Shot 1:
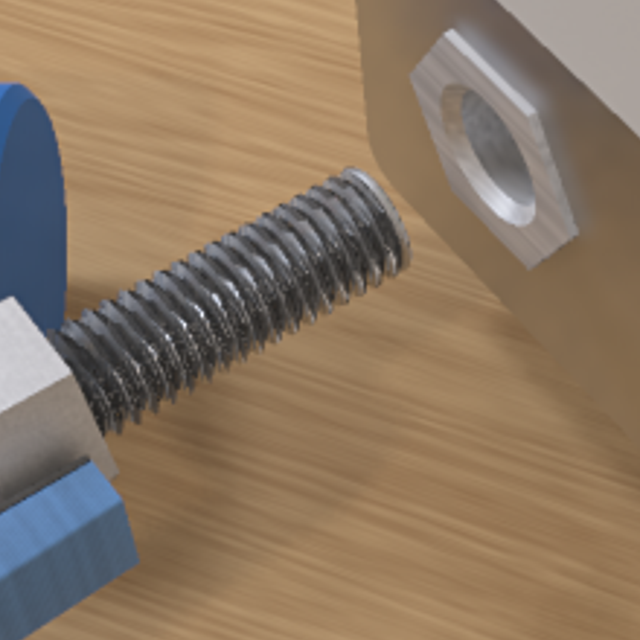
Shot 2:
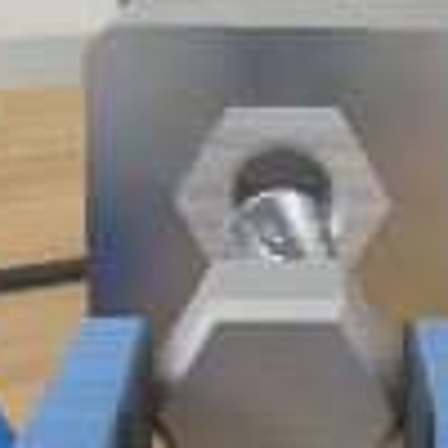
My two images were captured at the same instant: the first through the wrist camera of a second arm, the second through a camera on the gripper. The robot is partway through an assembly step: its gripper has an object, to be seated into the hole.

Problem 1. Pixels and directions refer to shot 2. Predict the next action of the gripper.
Move the object 0.6 mm towards the camera. Then push it straight in.
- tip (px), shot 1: [379, 217]
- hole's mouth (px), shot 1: [487, 154]
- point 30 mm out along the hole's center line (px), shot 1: [298, 261]
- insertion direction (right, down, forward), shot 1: [0.78, -0.47, 0.42]
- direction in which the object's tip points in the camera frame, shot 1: [0.78, -0.47, 0.41]
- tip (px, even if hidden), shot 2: [281, 237]
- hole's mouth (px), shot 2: [282, 202]
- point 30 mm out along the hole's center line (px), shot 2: [282, 260]
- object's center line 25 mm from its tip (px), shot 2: [280, 294]
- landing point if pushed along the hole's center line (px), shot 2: [281, 205]
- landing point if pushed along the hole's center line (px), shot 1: [486, 157]
